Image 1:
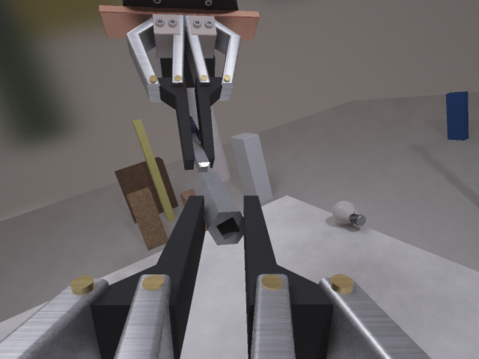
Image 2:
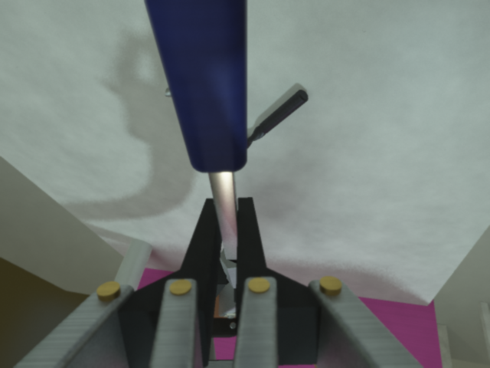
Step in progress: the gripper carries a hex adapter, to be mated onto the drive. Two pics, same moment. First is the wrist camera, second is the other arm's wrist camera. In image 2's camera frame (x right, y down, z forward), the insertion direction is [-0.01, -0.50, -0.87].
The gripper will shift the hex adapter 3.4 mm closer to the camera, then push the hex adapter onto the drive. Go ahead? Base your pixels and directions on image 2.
No. Roll the hex adapter 26° clockwise, as seen from its rear end. Then make that move, and push it straight on.

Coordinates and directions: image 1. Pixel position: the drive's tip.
(204, 169)

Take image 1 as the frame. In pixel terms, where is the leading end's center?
(208, 184)

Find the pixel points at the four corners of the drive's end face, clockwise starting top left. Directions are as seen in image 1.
(199, 164), (209, 164), (209, 173), (199, 174)

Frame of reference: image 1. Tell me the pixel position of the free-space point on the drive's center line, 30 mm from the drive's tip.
(213, 190)

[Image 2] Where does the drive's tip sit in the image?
(233, 253)

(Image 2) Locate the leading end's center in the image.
(234, 255)

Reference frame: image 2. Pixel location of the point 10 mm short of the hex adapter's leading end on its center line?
(235, 260)

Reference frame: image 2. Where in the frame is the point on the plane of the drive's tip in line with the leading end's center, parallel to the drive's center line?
(232, 246)

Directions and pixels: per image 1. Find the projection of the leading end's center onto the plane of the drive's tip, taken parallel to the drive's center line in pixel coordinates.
(204, 175)
